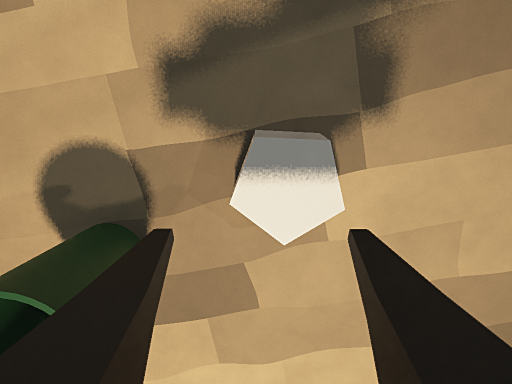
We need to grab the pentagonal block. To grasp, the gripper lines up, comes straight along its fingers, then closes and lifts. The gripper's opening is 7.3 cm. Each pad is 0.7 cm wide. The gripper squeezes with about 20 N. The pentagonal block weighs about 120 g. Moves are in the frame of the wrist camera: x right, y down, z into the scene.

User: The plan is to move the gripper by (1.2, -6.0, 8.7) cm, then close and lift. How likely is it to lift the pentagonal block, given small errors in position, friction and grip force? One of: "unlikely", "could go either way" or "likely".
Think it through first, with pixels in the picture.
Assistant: Open fingertips: (223, 128) and (331, 128)
Their height above the table: 0.9 cm
Way in: clear.
The fingers overlap it by 3.3 cm from their tips.
Width at the pads: 5.4 cm
Once gripped, the pads press on it about 20° from head-on.
Weight: about 120 g
Center of mass: (286, 180)
The pads can hold that.
Answer: likely

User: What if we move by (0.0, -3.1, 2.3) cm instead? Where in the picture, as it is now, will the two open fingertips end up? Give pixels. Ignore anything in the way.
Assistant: (184, 162) and (335, 162)

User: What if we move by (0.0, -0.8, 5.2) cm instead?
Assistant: (195, 207) and (323, 207)

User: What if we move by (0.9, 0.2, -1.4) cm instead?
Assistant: (187, 242) and (381, 243)

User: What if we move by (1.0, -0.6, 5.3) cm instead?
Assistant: (213, 211) and (340, 211)

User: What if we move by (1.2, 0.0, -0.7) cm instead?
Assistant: (198, 235) and (383, 235)

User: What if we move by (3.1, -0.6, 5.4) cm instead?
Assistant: (249, 211) and (376, 211)

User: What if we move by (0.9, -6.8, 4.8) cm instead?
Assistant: (209, 101) and (340, 101)
